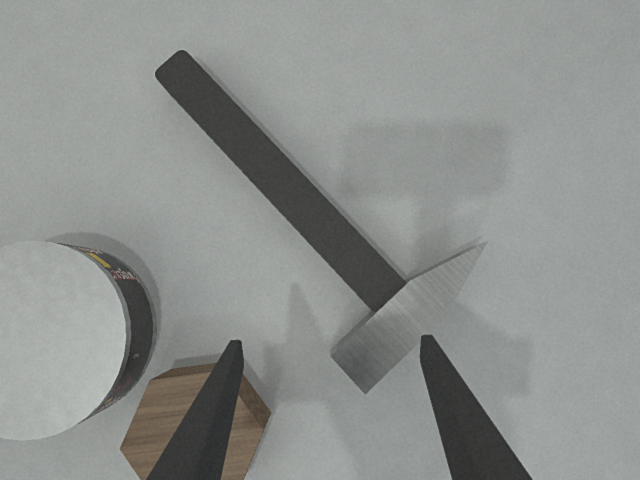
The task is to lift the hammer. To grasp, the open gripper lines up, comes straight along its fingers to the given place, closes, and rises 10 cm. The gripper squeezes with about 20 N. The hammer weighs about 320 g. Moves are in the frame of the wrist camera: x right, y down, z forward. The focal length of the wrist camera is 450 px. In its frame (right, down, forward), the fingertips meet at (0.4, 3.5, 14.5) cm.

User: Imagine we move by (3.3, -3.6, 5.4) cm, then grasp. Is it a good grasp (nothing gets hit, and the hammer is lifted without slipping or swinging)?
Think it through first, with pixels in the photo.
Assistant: Open fingertips: (338, 239) and (468, 235)
Their height above the table: 3.2 cm
Way in: clear.
Between the pads: nothing. They close 1.4 cm to the side of it.
Answer: No.

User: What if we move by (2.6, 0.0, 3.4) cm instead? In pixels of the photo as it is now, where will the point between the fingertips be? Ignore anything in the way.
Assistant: (393, 328)

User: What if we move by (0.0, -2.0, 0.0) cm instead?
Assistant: (331, 286)

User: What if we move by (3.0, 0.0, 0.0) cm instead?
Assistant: (425, 349)

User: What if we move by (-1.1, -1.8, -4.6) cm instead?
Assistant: (285, 319)

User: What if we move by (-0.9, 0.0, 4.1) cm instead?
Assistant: (307, 325)
